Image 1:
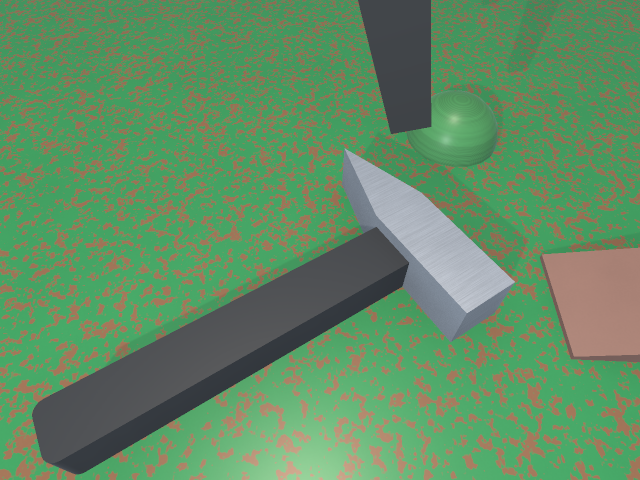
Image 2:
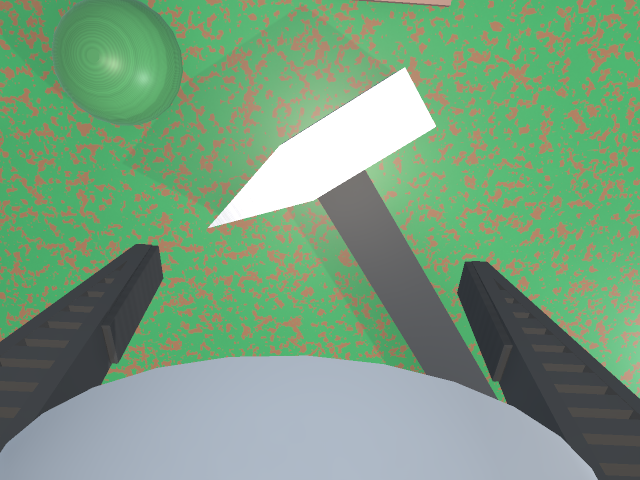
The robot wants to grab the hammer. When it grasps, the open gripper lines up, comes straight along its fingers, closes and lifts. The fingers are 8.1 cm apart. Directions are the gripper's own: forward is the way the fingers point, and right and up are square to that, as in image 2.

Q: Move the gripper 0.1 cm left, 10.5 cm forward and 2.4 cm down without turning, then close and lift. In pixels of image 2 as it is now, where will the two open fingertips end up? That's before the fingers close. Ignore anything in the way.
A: (231, 186) and (394, 195)

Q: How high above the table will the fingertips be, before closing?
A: 1.1 cm

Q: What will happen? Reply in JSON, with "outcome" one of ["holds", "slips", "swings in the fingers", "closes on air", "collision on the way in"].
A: {"outcome": "collision on the way in"}

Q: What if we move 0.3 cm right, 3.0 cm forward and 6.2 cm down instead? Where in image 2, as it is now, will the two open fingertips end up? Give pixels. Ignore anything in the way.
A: (212, 353) and (418, 363)

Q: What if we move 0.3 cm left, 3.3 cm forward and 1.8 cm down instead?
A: (188, 253) and (419, 264)

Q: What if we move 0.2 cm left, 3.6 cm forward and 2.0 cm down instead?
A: (194, 254) and (420, 266)
